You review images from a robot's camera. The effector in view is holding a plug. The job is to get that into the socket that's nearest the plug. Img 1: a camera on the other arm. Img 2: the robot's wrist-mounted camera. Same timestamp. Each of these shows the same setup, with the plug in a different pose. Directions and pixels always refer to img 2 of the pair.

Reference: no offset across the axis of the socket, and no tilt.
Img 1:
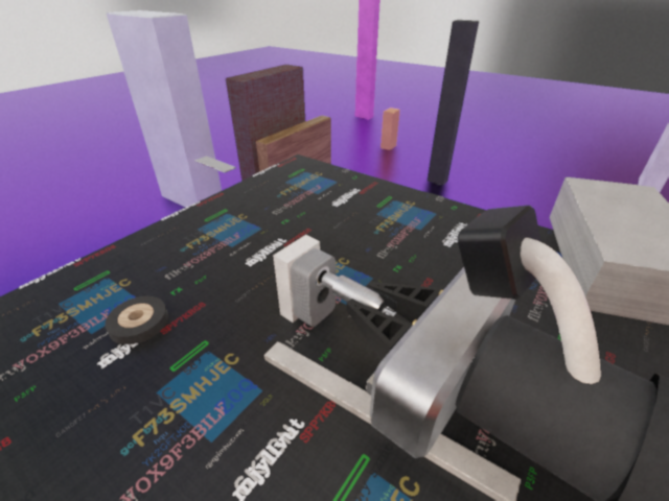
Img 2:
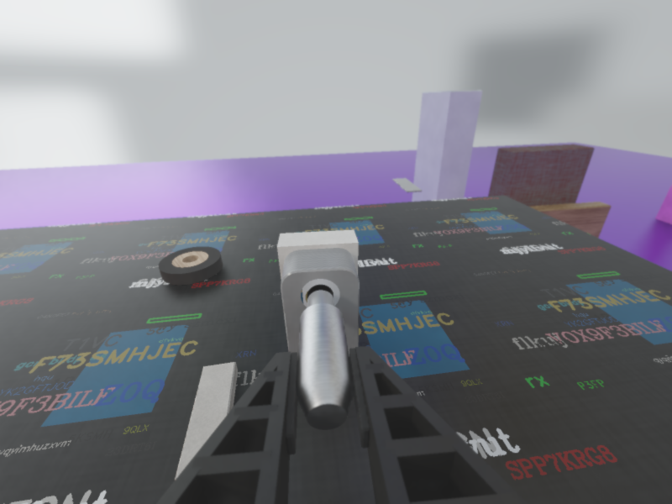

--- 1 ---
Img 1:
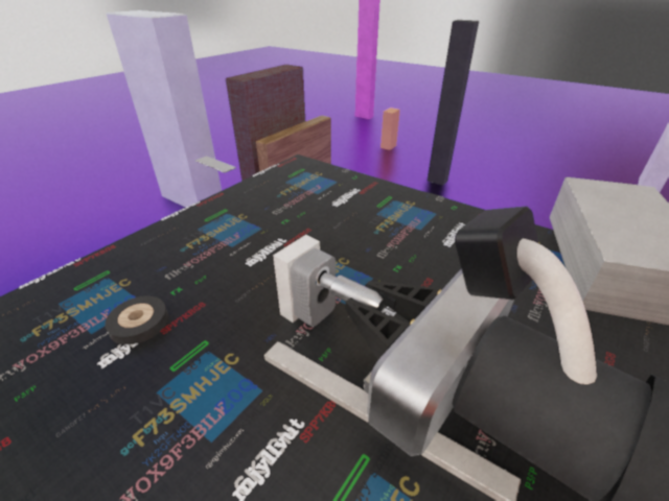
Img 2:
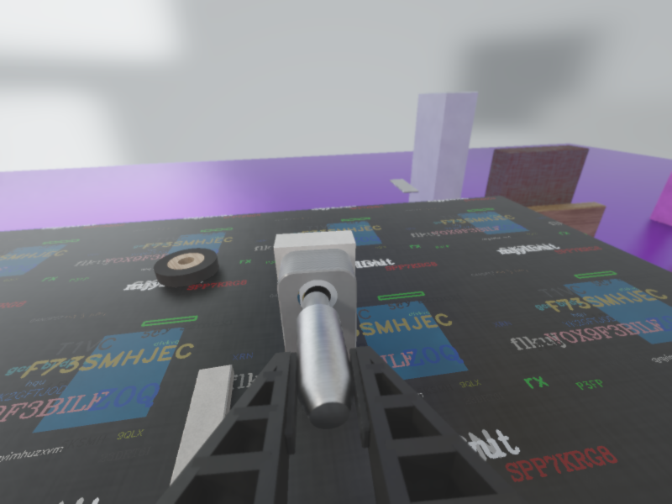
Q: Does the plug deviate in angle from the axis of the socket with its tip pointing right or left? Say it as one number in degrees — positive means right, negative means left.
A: -2
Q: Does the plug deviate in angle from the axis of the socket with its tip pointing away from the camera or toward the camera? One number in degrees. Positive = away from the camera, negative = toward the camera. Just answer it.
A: 1
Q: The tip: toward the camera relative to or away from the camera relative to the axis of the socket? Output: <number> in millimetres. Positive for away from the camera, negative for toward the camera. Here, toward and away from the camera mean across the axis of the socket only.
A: 1.1
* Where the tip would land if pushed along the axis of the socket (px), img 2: (315, 299)
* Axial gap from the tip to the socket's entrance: 1.0 mm

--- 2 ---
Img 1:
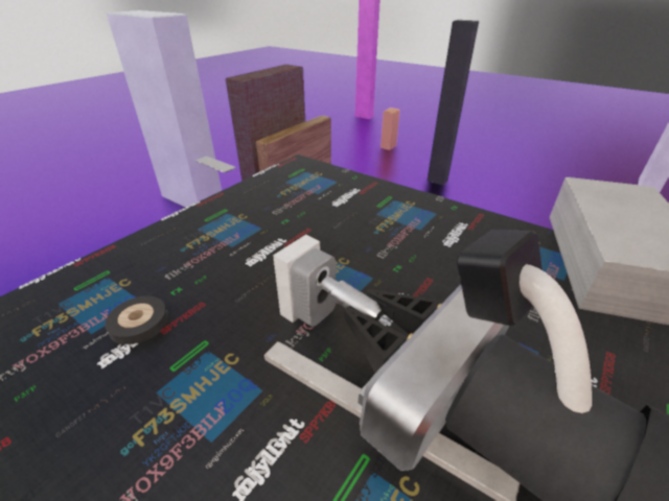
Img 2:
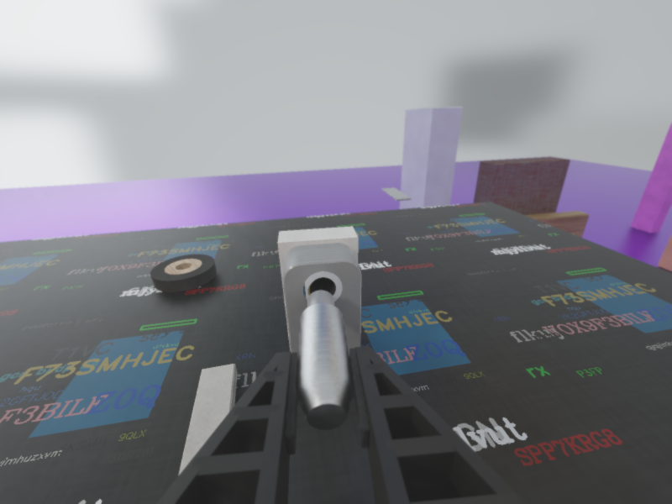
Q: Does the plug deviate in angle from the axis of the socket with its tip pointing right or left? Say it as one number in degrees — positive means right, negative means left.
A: 3
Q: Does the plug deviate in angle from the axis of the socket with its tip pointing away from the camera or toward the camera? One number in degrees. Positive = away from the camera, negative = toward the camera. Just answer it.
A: -3
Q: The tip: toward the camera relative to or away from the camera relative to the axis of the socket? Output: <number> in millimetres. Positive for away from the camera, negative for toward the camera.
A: 2.6
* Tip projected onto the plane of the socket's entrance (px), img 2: (319, 294)
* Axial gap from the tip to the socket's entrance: 3.2 mm

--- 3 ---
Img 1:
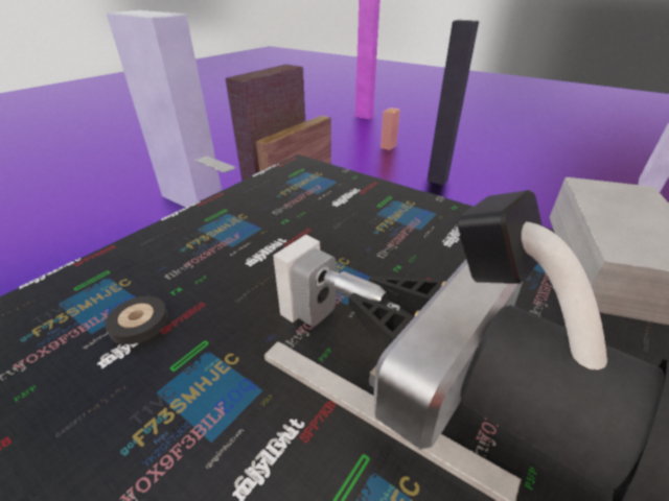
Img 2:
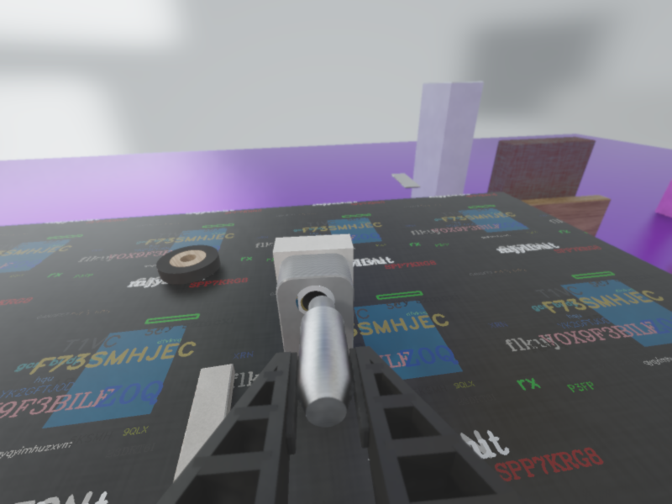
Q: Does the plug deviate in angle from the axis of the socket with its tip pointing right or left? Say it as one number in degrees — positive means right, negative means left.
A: 1
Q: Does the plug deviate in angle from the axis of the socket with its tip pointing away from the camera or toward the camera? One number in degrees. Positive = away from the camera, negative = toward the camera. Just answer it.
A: 7
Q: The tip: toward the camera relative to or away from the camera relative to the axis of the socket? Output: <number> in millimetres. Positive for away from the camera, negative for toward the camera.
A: -0.2
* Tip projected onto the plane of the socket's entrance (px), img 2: (321, 300)
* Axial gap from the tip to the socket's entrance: 2.9 mm

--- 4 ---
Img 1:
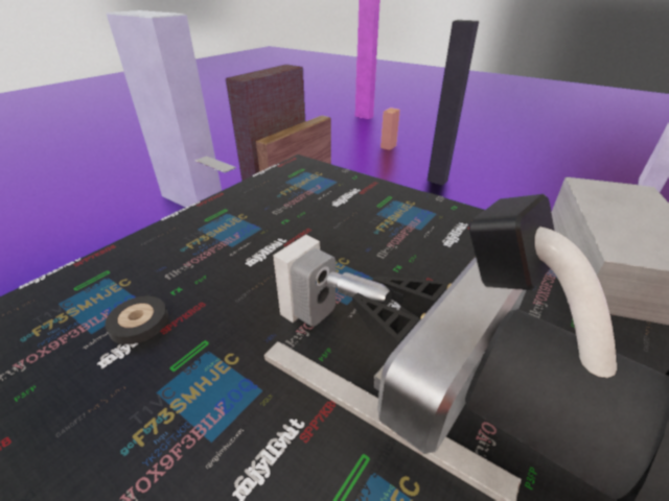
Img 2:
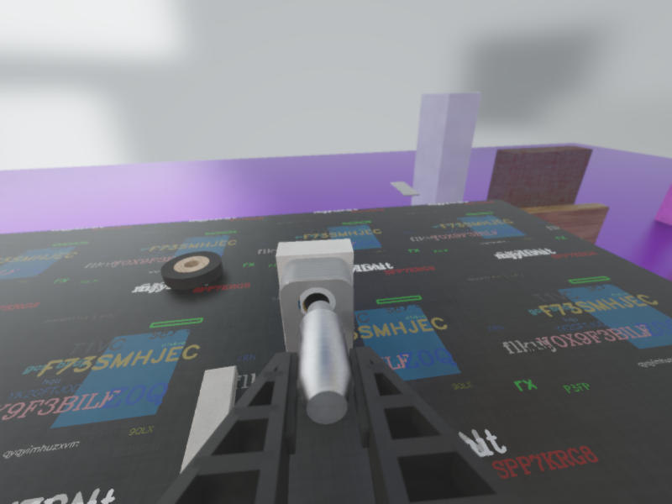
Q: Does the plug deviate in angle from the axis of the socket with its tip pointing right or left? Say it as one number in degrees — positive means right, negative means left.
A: -1
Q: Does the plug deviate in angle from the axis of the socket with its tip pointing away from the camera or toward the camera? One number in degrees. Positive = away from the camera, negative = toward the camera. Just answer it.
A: 10
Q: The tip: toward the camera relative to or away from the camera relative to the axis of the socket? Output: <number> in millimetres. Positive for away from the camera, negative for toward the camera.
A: -1.0
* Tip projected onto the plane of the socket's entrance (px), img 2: (319, 301)
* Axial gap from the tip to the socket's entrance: 6.7 mm

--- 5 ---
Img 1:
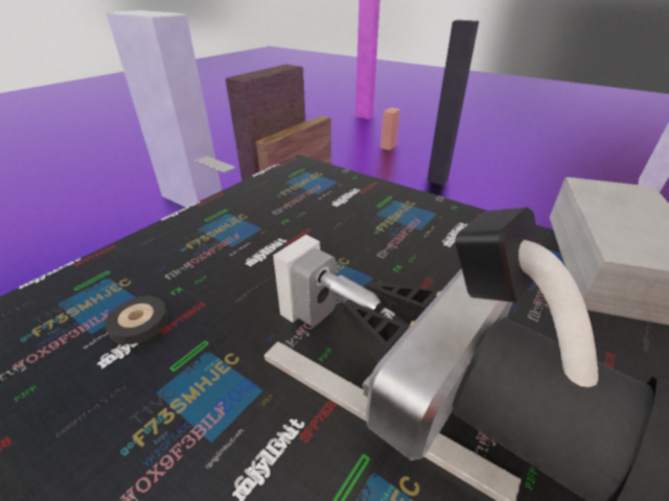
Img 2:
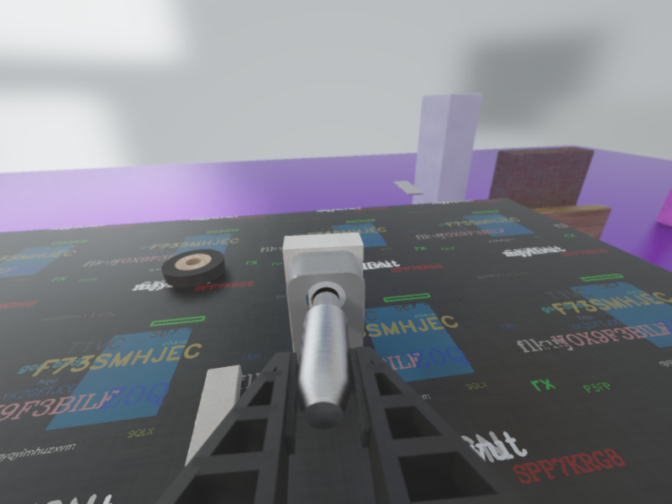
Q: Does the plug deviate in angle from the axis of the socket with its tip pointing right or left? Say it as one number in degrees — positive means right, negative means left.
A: 4
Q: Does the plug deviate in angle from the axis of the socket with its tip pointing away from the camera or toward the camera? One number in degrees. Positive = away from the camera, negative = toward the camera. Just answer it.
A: 2
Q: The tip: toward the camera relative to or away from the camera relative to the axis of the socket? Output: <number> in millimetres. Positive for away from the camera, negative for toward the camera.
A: 0.2
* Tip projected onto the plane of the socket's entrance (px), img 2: (326, 298)
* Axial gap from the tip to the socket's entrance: 1.7 mm
